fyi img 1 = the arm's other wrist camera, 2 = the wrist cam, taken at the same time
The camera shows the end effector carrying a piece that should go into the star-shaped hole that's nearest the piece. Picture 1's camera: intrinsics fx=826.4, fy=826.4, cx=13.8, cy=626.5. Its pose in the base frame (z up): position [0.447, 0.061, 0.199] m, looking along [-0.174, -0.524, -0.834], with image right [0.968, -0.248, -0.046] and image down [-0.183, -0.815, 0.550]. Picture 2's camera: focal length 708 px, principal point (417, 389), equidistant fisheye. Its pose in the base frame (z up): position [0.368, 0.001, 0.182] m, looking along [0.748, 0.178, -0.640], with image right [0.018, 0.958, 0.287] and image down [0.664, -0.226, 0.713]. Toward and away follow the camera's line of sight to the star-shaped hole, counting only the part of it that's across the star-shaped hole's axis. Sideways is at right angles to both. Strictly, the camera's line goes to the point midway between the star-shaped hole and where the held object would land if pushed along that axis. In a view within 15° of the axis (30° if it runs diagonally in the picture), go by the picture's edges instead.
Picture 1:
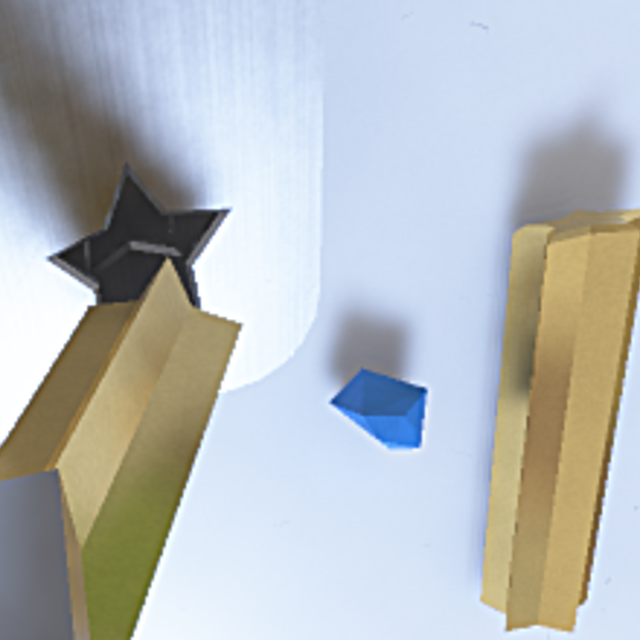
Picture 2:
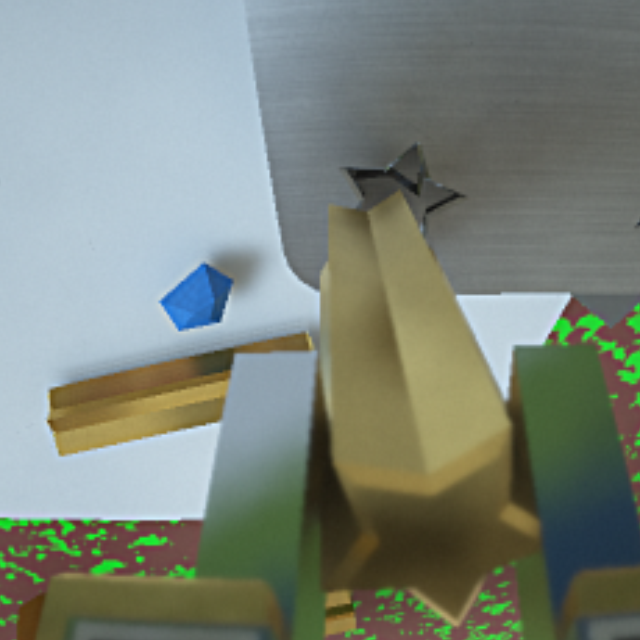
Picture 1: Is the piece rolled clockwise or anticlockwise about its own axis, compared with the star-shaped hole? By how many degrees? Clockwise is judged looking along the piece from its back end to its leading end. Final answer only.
Clockwise, 11 deg
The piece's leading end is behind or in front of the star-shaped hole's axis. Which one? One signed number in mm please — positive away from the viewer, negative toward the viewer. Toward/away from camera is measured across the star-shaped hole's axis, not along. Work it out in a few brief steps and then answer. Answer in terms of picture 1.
Picture 1: leading end at (163, 334), star-shaped hole at (140, 263)
Picture 2: leading end at (373, 241), star-shaped hole at (398, 200)
Let g be the gap along the axis, d the offset away from picture 1's camera, and s the offset to the right in picture 1
s ≈ 0.5 mm
In picture 1 it looks 11.0 mm out along the axis: 0.44 g + 0.9 d = 11.0
In picture 2 it looks -5.3 mm across the axis (right is positive): -0.99 d + 0.15 s = -5.3
Solving: g = 13.9 mm, d = 5.4 mm
Answer: 5.4
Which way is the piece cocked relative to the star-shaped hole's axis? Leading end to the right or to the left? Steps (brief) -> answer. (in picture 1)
Leading end at (163, 334)
30 mm back along its center line: (113, 440)
If it were straight, that would be at (196, 451)
The difference has a component of 76.6 px to the left
At about 7.76 px/mm, that's 76.6 / 7.76 = 9.9 mm
Its back end leans asin(9.9 / 30) = 19° that way, so its leading end points to the right
Answer: Right
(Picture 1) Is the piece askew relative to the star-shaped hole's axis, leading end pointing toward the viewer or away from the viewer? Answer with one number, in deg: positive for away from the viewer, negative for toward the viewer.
9
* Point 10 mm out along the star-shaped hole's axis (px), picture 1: (148, 293)
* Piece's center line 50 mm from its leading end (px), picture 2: (395, 338)
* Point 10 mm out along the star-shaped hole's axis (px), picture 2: (398, 226)
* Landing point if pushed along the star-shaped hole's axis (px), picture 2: (374, 205)
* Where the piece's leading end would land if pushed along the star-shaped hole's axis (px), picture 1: (151, 292)
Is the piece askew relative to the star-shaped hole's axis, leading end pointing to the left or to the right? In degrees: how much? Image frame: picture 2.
Left, 5 deg
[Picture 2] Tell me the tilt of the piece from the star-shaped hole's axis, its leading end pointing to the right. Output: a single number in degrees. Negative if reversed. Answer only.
-5
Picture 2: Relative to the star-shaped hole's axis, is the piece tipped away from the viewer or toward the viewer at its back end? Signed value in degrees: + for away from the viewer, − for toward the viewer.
-21
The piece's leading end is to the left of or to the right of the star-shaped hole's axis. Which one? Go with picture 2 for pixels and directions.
Left
